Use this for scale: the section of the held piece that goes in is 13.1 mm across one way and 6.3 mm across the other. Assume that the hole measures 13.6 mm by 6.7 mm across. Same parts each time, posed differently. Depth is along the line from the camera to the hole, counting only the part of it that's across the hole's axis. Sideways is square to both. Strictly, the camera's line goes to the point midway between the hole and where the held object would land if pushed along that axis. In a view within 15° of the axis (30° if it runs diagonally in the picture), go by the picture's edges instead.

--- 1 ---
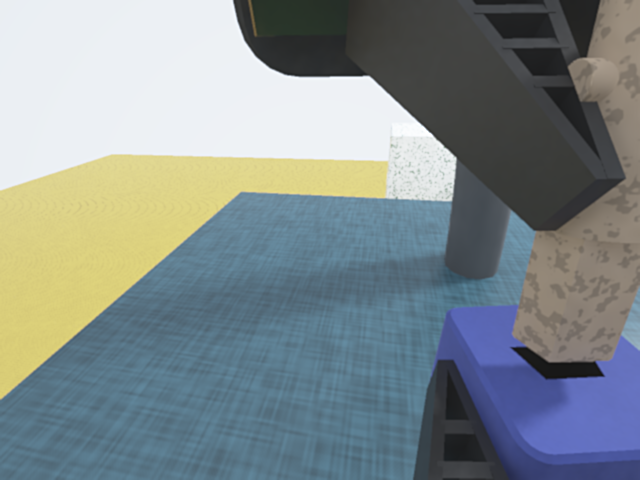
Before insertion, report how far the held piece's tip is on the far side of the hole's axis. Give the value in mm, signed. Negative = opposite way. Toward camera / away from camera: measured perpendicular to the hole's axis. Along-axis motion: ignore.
-2.0
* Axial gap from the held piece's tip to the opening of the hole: 4.2 mm

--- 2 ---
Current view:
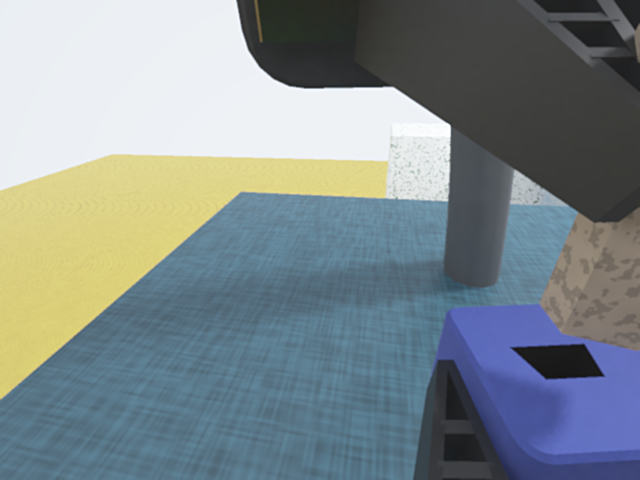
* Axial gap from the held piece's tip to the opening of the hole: 8.0 mm

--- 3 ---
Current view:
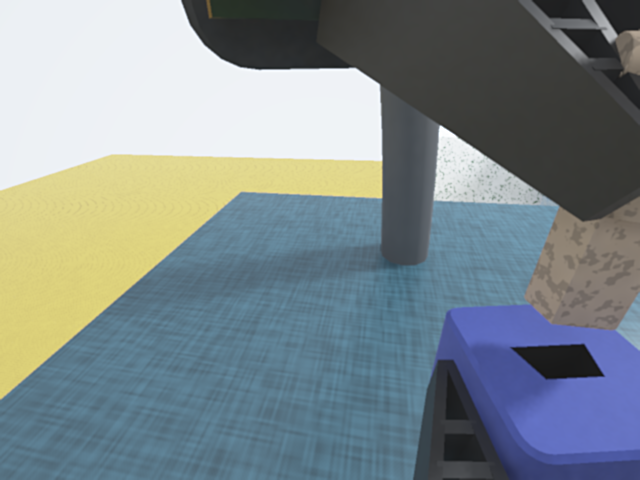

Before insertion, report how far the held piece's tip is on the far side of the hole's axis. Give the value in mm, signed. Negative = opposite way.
4.8
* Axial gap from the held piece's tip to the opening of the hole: 6.3 mm

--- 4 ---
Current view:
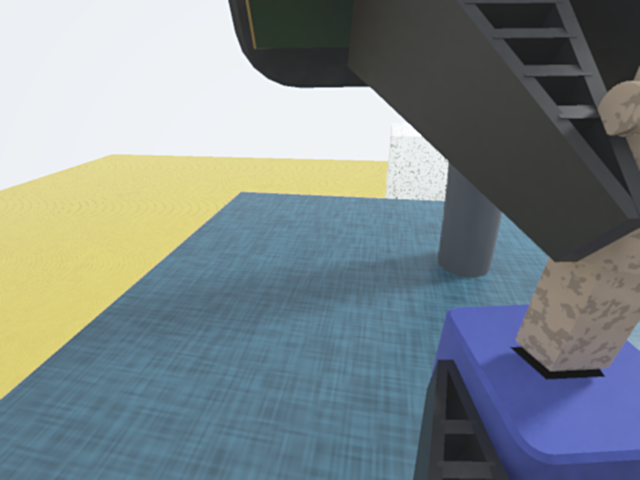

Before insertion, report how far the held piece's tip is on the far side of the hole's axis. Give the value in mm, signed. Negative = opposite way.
0.0
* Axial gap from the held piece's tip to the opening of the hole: 1.6 mm

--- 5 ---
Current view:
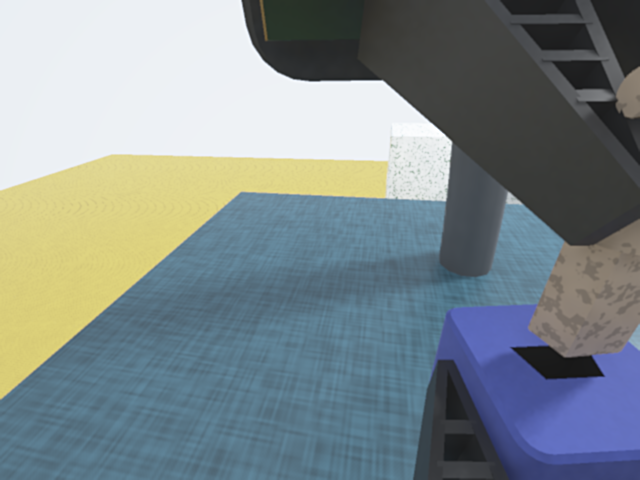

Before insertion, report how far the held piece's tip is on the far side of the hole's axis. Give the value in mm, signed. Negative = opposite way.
2.8
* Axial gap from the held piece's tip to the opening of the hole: 3.1 mm

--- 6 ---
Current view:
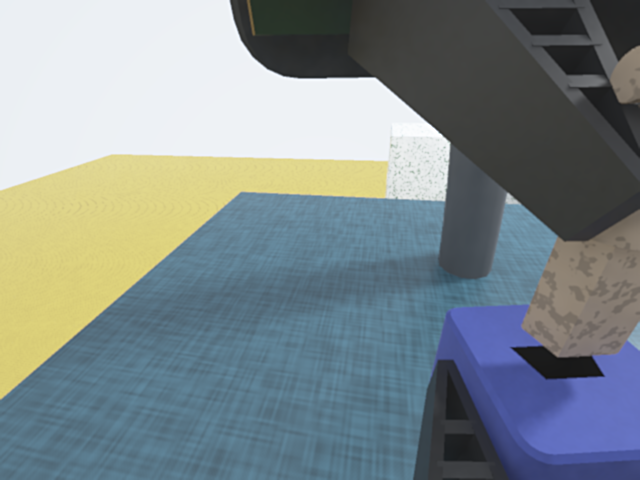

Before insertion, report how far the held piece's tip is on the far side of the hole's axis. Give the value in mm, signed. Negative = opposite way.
0.0
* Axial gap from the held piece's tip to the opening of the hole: 4.7 mm

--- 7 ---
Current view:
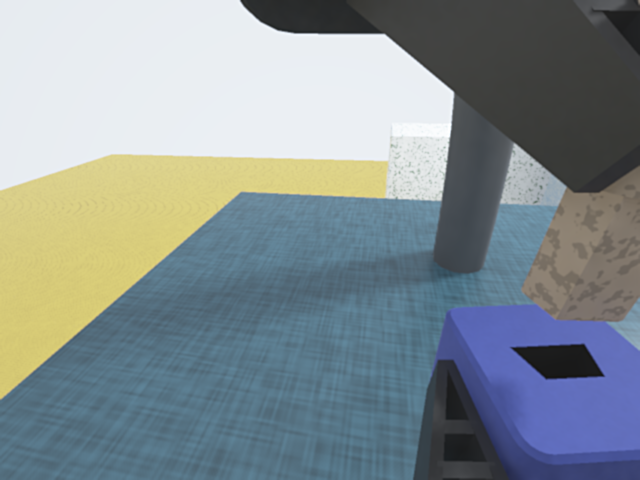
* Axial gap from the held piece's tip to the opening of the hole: 11.0 mm

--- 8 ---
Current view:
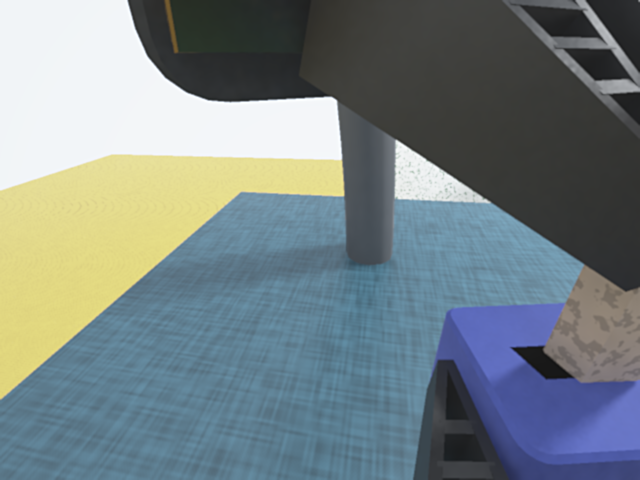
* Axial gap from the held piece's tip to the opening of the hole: 0.1 mm
